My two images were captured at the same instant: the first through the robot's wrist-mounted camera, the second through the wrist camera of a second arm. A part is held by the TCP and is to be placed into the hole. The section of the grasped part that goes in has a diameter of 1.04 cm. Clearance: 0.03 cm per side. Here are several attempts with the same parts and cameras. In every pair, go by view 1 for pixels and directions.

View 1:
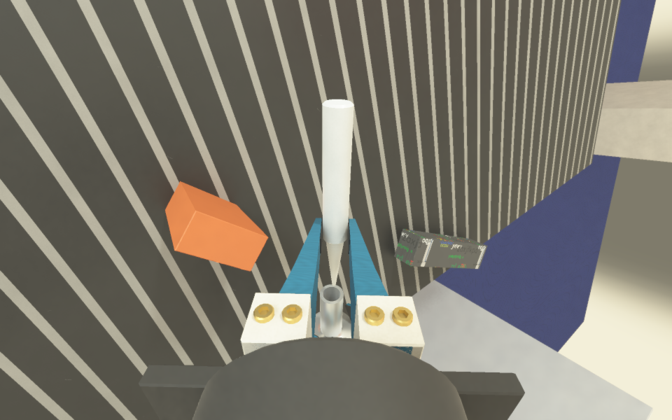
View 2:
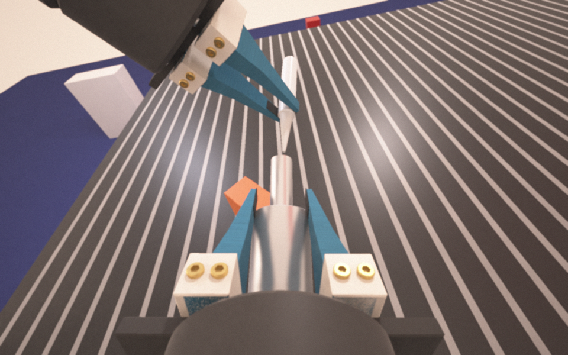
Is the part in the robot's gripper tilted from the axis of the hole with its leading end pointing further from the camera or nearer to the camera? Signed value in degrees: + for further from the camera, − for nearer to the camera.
-5
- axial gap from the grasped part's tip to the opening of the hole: 8 mm

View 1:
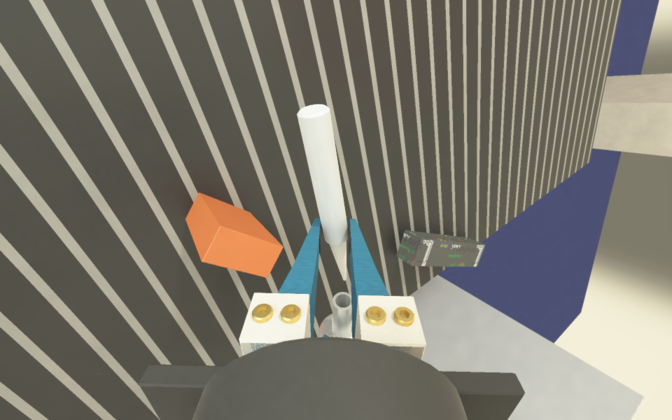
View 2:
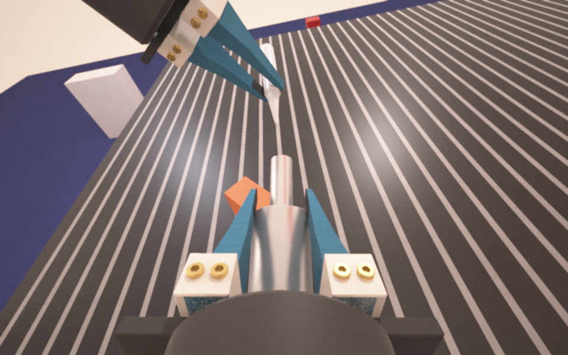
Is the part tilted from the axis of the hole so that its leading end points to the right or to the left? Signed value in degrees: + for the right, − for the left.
9
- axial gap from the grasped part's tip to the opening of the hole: 30 mm
